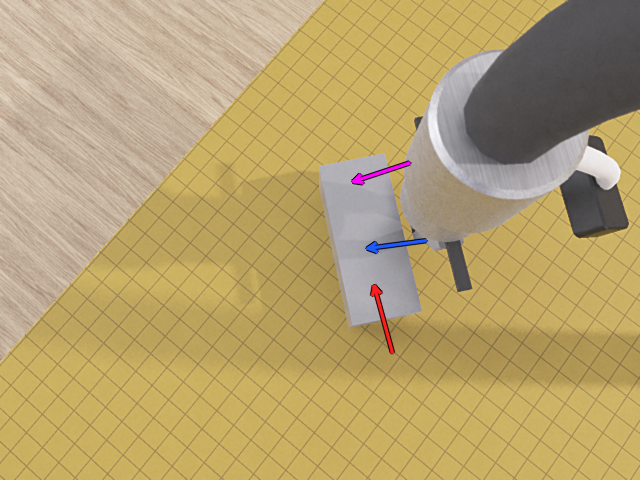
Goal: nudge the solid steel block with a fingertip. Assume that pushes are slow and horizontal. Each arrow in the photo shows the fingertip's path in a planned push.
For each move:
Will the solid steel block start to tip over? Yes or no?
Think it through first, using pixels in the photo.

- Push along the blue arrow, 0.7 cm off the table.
Center of mass: (365, 243)
Path: (425, 240) to (368, 248)
The push is 0.7 cm up, and the edge of the base is 2.9 cm past the center of mass.
Tipping takes table friction over about 4.1, and most tables have less.
Answer: No
